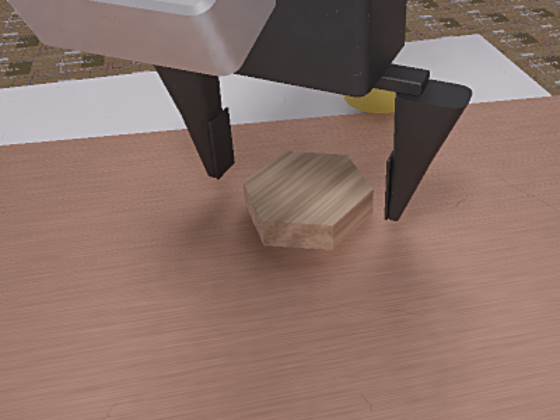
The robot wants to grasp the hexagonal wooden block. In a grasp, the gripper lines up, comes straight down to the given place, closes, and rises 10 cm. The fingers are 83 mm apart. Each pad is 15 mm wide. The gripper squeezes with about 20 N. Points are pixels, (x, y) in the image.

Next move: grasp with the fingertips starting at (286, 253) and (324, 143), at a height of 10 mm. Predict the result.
It's held firmly, and lifts cleanly.
